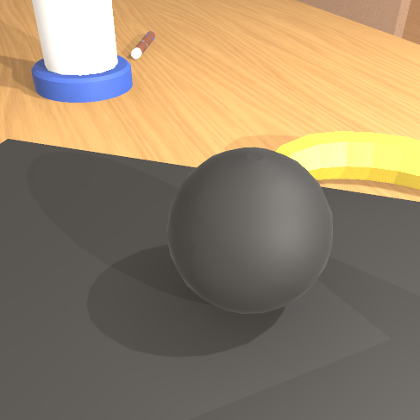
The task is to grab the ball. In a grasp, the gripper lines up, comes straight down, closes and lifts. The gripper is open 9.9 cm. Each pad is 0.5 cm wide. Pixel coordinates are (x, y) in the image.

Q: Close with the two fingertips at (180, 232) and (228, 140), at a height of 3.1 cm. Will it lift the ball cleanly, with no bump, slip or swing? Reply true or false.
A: false
